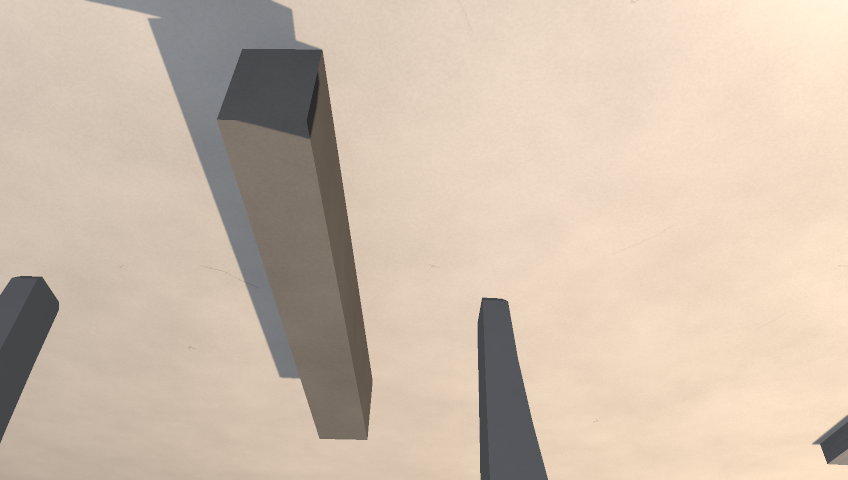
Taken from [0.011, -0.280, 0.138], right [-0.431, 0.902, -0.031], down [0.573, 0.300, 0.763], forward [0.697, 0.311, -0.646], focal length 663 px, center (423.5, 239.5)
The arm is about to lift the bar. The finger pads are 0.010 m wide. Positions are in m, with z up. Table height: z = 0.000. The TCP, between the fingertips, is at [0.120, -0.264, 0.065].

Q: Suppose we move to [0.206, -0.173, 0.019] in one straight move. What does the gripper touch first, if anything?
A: The bar

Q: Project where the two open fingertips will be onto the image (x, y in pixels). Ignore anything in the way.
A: [354, 378] and [577, 388]

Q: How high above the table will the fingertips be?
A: 0.019 m

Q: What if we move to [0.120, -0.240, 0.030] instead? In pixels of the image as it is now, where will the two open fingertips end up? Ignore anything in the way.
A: [216, 198] and [563, 215]

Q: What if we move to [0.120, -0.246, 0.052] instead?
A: [165, 262] and [551, 281]
